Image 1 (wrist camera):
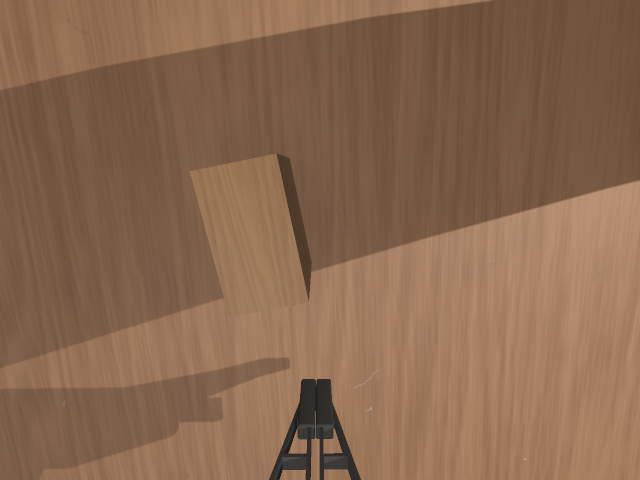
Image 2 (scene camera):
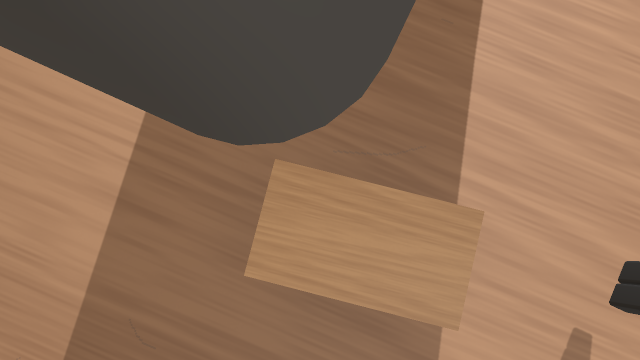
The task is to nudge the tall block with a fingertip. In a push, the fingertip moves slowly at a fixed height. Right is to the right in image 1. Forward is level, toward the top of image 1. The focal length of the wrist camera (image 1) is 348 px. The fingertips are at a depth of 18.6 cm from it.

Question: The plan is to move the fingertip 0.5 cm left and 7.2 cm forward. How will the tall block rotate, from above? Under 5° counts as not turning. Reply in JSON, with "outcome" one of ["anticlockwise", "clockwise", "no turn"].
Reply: {"outcome": "anticlockwise"}

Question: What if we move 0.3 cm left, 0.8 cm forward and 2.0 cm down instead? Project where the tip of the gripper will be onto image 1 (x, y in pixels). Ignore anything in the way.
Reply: (311, 351)

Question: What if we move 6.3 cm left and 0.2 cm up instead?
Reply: (196, 386)

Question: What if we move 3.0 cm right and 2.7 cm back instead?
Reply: (371, 428)

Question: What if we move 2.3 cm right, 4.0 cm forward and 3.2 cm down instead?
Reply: (354, 292)
